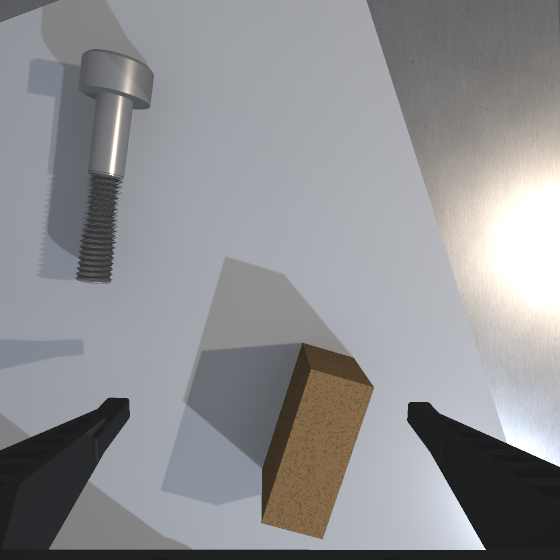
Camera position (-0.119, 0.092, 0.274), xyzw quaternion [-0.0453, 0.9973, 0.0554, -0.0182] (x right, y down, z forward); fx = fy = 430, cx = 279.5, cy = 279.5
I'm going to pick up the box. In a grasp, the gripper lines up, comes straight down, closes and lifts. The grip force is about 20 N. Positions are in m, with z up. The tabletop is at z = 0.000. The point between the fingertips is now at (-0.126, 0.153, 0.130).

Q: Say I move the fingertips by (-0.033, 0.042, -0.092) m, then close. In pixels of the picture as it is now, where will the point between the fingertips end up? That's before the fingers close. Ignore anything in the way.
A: (319, 418)

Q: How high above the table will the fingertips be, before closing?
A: 0.038 m

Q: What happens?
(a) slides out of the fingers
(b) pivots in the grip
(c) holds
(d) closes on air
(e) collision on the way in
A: c

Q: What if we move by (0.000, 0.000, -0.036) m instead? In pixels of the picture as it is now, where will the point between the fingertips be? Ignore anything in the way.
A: (269, 375)

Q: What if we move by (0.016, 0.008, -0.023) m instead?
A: (227, 402)
